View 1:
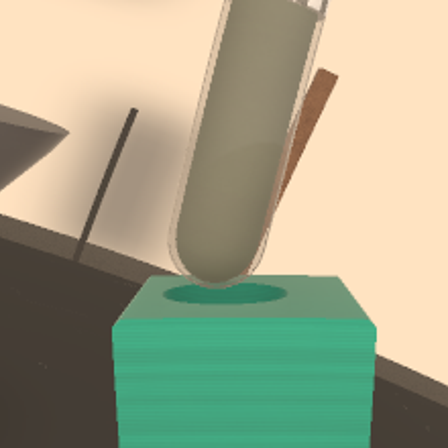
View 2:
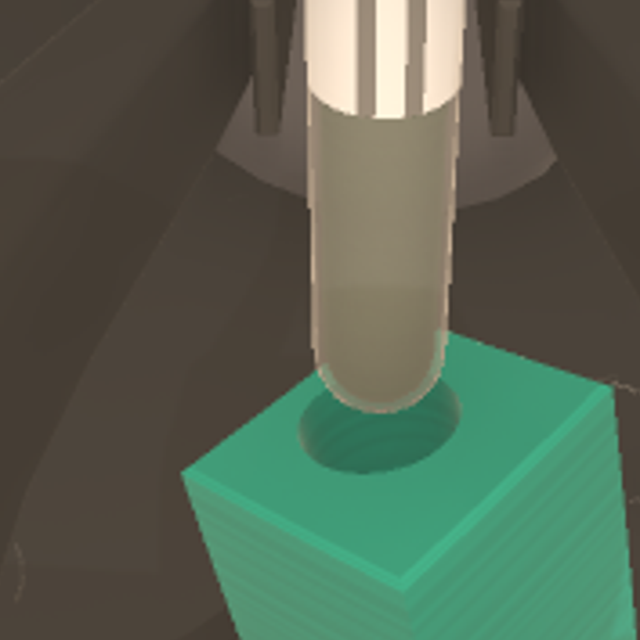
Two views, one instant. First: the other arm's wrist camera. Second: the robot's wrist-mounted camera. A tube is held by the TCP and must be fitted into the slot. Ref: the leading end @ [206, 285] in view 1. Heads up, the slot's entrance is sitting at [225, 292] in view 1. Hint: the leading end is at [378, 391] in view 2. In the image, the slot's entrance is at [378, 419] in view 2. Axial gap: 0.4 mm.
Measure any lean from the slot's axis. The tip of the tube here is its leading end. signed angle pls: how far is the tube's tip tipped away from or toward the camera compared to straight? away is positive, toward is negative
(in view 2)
+10°
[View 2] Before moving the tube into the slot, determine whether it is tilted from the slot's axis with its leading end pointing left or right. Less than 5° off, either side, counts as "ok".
Left
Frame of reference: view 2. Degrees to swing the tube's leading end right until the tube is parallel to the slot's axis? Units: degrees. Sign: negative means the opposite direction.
9
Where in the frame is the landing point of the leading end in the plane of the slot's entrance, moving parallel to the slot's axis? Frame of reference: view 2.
[379, 394]
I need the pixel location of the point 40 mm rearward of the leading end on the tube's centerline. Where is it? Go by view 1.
[268, 33]
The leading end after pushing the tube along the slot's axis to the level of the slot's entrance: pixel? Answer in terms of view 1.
[206, 288]
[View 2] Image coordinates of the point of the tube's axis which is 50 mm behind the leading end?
[384, 24]
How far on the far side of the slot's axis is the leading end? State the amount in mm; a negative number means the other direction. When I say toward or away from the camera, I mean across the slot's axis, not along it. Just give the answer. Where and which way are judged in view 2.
4.5
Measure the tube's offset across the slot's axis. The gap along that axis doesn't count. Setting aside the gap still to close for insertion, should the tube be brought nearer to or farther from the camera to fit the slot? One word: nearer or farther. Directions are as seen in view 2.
nearer
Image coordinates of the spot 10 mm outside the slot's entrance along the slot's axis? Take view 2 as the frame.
[363, 350]
